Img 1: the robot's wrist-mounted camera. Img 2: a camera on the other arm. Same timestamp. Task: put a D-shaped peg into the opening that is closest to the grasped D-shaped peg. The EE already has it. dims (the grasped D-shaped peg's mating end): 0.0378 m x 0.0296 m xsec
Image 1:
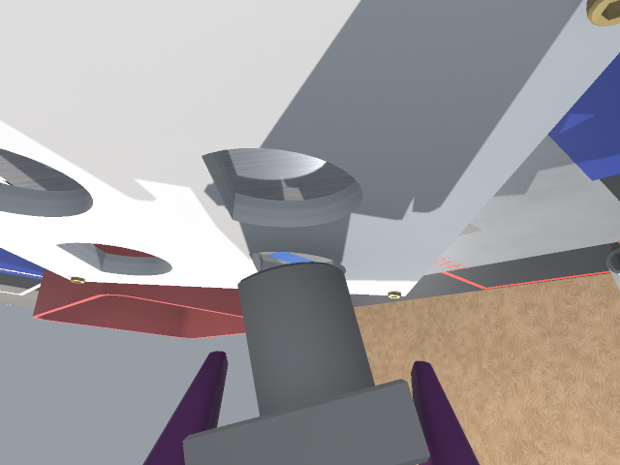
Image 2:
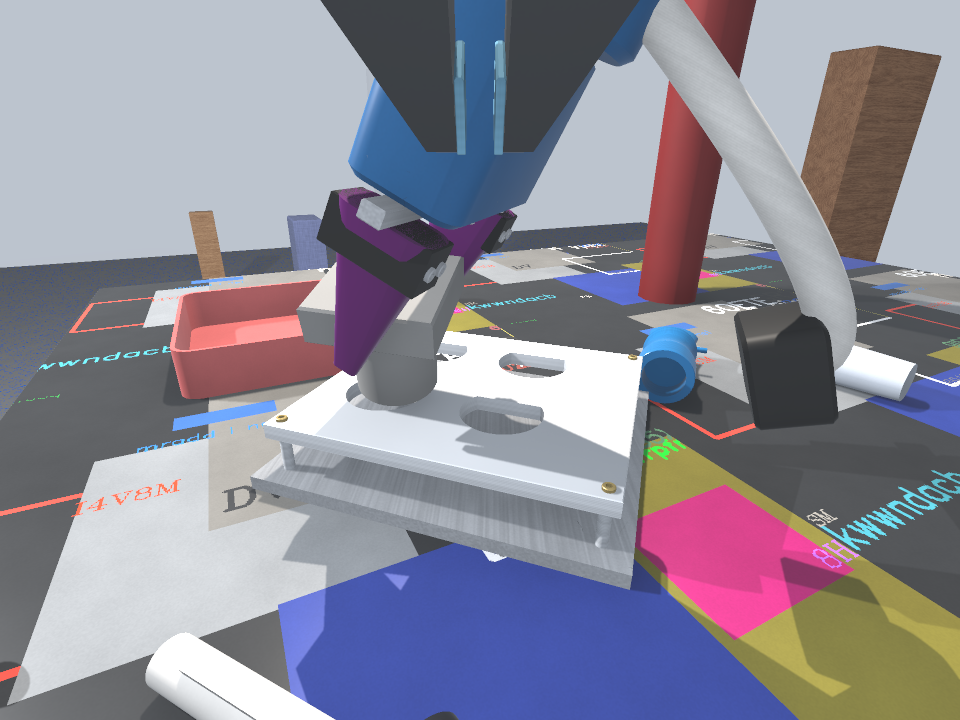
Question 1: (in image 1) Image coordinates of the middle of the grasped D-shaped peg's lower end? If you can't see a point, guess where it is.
[285, 286]
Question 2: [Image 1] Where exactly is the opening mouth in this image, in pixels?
[288, 269]
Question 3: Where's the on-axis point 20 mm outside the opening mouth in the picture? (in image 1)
[284, 329]
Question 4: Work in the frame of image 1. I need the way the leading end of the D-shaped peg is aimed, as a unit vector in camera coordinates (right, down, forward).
[-0.23, -0.88, 0.41]
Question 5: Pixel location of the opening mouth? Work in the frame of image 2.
[385, 391]
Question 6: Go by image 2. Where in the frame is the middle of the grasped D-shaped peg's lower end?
[398, 379]
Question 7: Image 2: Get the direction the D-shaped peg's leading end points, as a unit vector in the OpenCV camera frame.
[-0.02, 0.76, 0.65]
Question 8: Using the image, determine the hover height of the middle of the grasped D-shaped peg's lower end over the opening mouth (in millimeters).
7.6 mm
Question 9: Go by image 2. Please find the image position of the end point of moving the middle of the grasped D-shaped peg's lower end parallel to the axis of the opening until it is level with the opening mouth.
[399, 393]
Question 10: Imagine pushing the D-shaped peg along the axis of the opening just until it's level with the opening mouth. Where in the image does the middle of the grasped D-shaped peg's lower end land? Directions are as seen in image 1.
[286, 263]
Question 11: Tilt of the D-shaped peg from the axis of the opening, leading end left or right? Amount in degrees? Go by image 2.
Right, 2.6°
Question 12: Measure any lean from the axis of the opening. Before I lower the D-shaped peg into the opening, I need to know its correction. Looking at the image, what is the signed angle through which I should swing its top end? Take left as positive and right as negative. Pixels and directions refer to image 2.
-2.6°
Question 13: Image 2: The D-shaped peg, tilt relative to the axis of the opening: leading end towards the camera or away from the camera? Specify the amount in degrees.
Away, 16.9°
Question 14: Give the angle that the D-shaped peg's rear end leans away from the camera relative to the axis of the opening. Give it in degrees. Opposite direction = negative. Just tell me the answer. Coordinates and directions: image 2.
-16.9
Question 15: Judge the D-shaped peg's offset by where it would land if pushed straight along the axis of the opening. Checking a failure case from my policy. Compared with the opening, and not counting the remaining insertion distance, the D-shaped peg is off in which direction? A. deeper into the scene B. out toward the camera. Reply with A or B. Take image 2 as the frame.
B
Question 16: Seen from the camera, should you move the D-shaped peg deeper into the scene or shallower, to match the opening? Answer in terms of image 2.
Deeper
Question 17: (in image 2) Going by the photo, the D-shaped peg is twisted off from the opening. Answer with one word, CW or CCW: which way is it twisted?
CCW
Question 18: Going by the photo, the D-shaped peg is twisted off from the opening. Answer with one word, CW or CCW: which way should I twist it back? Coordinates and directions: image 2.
CW
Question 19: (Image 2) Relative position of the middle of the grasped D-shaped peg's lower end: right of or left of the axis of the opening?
Right
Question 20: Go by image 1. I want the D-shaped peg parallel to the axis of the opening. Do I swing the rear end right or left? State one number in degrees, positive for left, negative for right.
15.3
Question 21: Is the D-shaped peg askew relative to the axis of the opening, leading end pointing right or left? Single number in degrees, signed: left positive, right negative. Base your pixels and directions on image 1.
15.3
